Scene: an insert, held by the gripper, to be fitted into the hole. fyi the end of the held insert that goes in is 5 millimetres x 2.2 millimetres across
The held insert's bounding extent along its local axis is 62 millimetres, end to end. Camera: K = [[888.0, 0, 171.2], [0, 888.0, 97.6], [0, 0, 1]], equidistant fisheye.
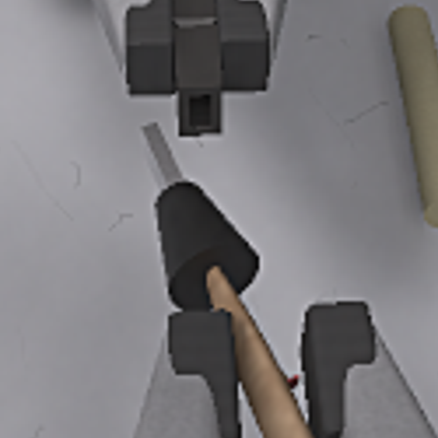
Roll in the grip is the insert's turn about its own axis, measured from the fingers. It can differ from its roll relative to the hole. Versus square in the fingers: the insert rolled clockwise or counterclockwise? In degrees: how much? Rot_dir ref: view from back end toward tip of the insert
Unclear from this view: somewhere between 12.0° clockwise and 18.0° counterclockwise. I'd look again from closer, or from another side.
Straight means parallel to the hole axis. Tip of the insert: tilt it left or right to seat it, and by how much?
Right by 17.3°
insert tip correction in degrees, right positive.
17.3
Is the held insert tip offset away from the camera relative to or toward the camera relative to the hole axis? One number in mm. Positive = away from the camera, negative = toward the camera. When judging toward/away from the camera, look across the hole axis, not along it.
3.8
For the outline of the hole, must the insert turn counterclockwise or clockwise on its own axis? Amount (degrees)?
Hard to tell from this view: probably between 11.0° clockwise and 19.0° counterclockwise. I'd look again from closer, or from another side.
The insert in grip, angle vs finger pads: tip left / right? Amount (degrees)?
Left, 17.3°
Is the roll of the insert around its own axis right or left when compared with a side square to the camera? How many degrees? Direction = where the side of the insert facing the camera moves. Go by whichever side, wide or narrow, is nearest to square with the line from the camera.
Unclear from this view: probably between 1.0° right and 31.0° right. A closer look or another angle would help.
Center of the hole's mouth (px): (200, 112)
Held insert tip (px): (149, 137)
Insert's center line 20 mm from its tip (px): (202, 251)
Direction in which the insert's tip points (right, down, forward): [-0.32, -0.64, 0.69]
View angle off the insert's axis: 47.7°
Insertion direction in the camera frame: [-0.03, -0.68, 0.73]
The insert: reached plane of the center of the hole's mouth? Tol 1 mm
Yes
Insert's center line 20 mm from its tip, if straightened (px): (151, 259)
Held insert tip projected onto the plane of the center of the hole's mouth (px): (149, 134)
